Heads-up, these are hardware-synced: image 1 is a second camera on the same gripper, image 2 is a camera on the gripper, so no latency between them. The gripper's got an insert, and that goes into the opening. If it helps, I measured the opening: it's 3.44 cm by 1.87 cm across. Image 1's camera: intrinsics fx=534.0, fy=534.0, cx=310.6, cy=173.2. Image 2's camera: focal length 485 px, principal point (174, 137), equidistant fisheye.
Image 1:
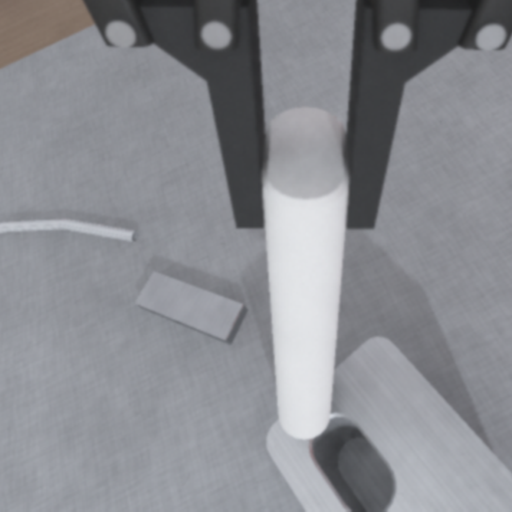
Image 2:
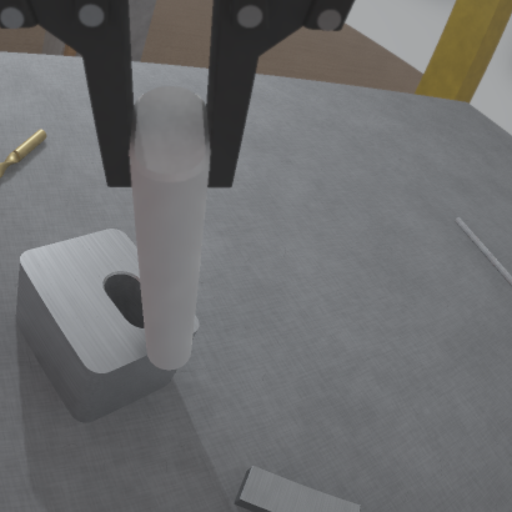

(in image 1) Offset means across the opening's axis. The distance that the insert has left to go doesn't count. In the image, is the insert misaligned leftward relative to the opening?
Yes
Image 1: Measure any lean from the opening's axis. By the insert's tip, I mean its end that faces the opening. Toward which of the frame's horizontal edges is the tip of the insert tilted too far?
Toward the bottom edge
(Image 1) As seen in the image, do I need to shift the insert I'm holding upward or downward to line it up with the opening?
downward
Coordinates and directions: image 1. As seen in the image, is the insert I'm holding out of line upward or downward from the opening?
upward
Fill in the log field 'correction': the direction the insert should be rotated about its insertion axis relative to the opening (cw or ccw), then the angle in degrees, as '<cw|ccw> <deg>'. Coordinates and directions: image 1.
ccw 36
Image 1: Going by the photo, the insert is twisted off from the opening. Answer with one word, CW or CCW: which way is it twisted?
CW
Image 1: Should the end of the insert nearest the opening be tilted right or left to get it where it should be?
right
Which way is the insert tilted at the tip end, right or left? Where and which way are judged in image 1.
Left
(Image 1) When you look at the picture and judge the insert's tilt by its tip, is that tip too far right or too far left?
The tip is too far left.
